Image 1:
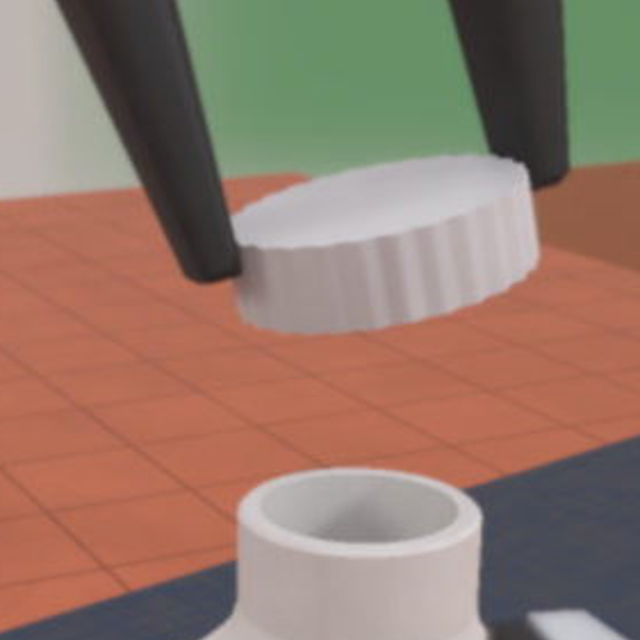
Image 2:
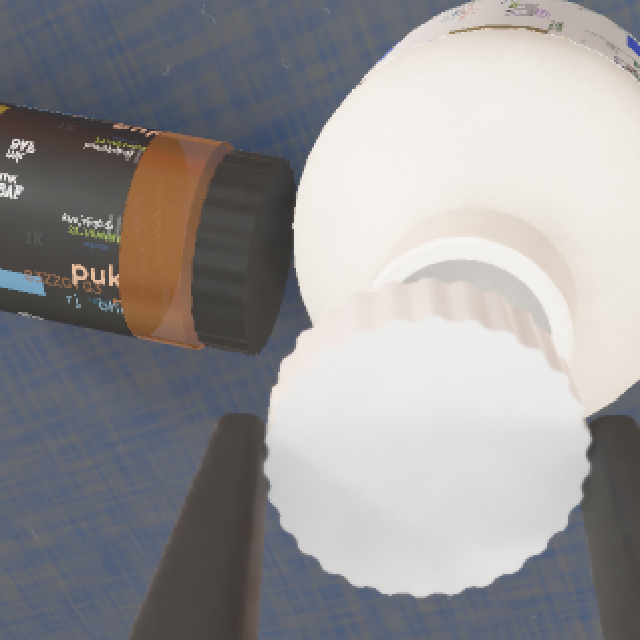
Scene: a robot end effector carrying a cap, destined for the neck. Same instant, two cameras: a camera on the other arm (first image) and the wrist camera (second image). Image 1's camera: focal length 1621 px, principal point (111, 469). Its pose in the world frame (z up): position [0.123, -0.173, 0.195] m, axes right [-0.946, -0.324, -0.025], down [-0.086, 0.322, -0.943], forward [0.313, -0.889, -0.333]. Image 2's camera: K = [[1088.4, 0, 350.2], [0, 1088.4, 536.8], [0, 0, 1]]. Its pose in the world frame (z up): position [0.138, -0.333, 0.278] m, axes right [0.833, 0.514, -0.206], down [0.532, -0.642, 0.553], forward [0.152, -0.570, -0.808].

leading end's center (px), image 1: (385, 280)
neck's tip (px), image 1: (358, 506)
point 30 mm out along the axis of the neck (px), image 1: (363, 320)
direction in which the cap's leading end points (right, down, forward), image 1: [0.23, 0.91, 0.35]
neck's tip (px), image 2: (462, 345)
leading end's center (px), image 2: (421, 423)
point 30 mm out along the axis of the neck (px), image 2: (438, 427)
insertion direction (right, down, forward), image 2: [0.21, -0.55, 0.81]
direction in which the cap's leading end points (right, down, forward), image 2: [0.00, -0.58, 0.82]
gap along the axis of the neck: 36.7 mm
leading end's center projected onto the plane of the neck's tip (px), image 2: (454, 322)
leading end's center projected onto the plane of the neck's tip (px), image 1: (378, 514)
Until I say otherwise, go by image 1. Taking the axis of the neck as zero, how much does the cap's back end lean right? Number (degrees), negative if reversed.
-11
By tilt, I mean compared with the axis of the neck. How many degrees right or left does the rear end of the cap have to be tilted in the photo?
11° right.
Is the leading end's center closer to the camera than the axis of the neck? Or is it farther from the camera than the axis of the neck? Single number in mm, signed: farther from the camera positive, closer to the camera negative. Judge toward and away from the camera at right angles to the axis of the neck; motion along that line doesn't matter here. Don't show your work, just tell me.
-3.1
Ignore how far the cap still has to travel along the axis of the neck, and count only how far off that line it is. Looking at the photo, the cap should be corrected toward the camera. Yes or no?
No
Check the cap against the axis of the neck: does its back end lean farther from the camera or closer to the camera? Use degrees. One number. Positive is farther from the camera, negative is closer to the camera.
-4
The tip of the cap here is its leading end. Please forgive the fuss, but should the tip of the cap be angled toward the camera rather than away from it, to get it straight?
Yes
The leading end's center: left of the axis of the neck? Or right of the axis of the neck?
right
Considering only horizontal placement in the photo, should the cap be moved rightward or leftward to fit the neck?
It should be moved leftward.
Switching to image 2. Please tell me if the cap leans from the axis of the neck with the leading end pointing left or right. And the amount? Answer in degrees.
12° left
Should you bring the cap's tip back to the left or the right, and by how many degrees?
The right, 12°
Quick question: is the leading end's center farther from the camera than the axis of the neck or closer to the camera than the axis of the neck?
closer
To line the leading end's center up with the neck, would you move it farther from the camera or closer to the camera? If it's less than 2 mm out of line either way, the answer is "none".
farther
